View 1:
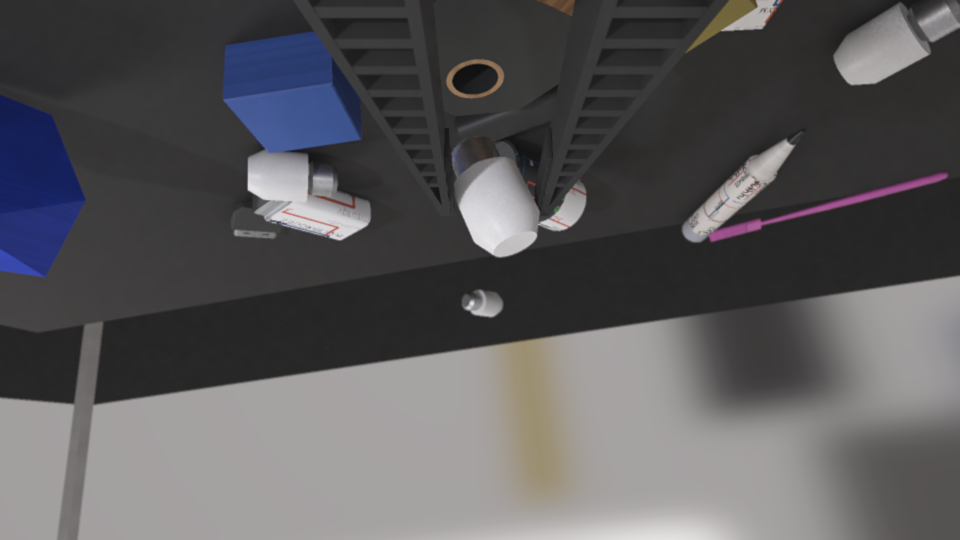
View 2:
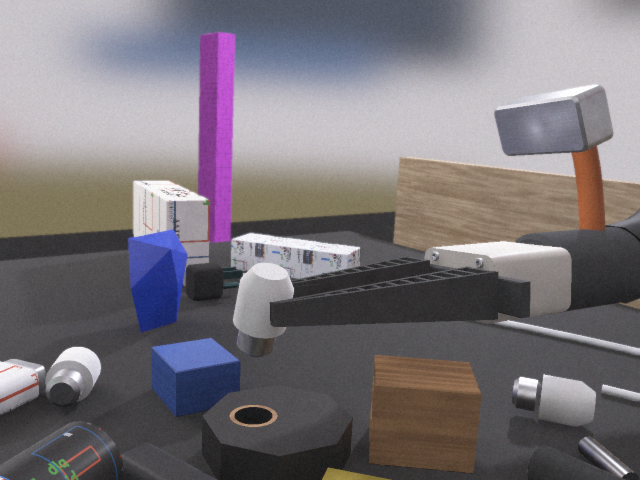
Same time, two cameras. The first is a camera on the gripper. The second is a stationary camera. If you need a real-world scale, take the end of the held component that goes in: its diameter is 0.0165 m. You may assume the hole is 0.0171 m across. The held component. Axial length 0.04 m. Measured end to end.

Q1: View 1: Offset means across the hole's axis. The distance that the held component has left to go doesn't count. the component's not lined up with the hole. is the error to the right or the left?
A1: to the left
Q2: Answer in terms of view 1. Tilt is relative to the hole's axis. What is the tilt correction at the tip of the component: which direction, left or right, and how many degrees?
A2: Right, 15°
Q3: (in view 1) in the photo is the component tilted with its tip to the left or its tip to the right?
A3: left
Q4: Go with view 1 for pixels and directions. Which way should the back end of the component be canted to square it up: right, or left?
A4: It should be canted left.
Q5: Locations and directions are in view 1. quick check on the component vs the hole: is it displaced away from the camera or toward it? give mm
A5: toward the camera, 2 mm
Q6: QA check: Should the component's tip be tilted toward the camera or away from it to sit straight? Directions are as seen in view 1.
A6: The tip should be tilted 2° toward the camera.
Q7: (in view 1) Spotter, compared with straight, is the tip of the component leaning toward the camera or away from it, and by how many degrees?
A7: Away from the camera, 2°
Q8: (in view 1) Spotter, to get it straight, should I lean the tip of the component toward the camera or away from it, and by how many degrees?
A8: Toward the camera, 2°
